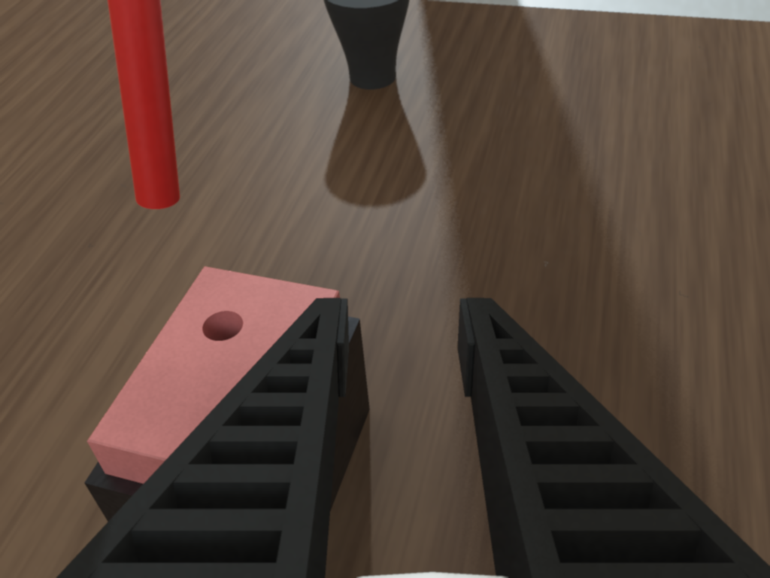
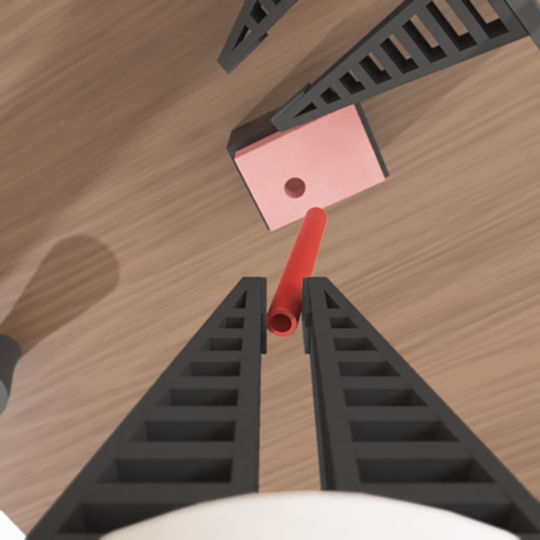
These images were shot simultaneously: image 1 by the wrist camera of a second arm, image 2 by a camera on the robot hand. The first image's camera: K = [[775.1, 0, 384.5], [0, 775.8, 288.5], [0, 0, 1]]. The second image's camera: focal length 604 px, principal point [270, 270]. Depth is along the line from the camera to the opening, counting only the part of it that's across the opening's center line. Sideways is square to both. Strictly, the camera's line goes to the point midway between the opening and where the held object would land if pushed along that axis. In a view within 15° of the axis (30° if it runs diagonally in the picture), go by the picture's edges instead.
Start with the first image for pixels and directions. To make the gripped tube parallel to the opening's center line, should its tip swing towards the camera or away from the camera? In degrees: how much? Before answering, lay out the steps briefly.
If it were straight, the gripped tube would be seen about 55° from end-on
It's seen about 59° from end-on
Its rear end leans 59 - 55 = 4° away from the camera, so its tip points towards the camera
=> away, 4°
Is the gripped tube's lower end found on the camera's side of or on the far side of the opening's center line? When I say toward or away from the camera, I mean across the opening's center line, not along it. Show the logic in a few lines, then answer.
The first image: tip at [157, 197], opening at [222, 325]
The second image: tip at [316, 217], opening at [294, 188]
Let g be the gap along the axis, d the offset away from the first image's camera, and s the offset to the right in the first image
s ≈ -4.5 mm
In the first image it looks 24.4 mm out along the axis: 0.7 g + 0.71 d + 0.01 s = 24.4
In the second image it looks 5.9 mm across the axis (right is positive): -0.56 d - 0.83 s = 5.9
Solving: g = 38.8 mm, d = -3.9 mm
=> camera's side
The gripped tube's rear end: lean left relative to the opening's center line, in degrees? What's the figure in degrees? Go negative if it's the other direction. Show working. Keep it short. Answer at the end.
Tip at [157, 197]
30 mm back along its center line: [137, 25]
If it were straight, that would be at [104, 35]
The difference has a component of 33.9 px right
At about 6.96 px/mm, that's 33.9 / 6.96 = 4.9 mm
Its rear end leans asin(4.9 / 30) = 9° that way, so its tip points left
=> -9
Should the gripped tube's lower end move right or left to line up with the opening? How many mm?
right, 4.5 mm
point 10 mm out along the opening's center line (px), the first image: [212, 292]
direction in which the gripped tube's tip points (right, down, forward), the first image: [-0.08, 0.79, 0.61]
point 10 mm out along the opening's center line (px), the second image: [295, 195]
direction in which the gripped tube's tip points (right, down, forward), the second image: [0.17, -0.40, 0.90]
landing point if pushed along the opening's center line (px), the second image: [309, 184]
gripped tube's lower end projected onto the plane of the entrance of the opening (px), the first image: [205, 344]
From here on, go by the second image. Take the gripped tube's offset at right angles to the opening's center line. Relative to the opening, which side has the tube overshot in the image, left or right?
Right
